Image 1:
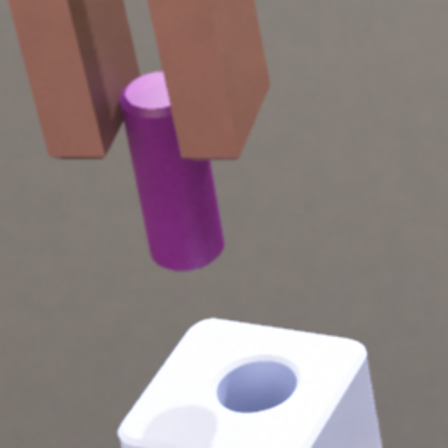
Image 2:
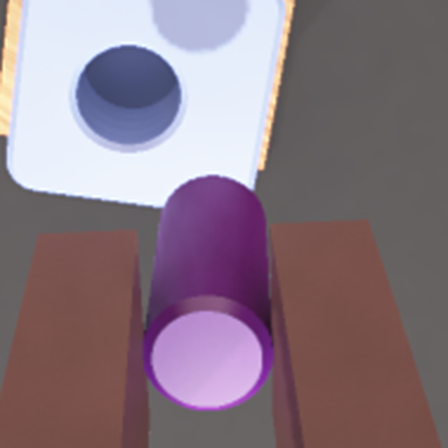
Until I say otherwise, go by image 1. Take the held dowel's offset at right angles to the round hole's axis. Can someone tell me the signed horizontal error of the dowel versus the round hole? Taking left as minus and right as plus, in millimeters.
-7.0 mm
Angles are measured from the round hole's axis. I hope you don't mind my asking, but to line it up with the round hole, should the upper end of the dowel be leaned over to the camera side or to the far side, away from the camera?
Far side
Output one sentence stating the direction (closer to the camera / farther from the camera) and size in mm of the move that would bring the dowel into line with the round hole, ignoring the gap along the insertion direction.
Move it 13.0 mm closer to the camera.
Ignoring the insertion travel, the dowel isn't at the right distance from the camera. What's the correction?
Bring it closer to the camera.
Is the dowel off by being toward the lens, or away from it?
Away from the lens, 13.0 mm.
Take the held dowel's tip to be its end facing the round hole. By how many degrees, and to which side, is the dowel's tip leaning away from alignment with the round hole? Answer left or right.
2 degrees, left
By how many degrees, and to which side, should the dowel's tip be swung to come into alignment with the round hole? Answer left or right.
2 degrees, right
